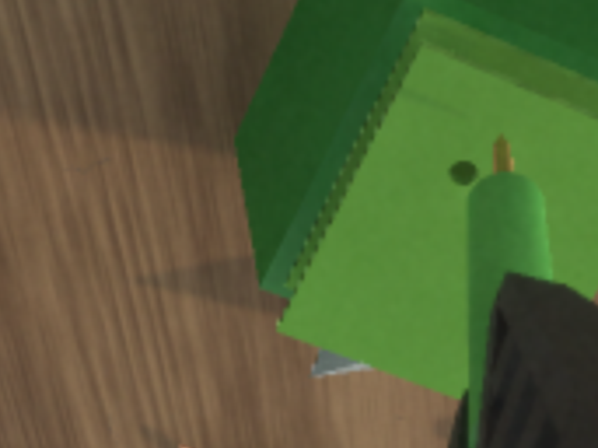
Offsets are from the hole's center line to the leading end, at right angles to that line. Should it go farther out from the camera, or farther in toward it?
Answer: Farther out from the camera, 5.4 mm.
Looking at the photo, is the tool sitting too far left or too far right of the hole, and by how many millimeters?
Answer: Too far right, 4.3 mm
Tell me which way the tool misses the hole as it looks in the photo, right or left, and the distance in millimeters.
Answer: Right, 4.3 millimeters
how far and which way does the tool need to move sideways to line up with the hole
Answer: 4.3 mm left
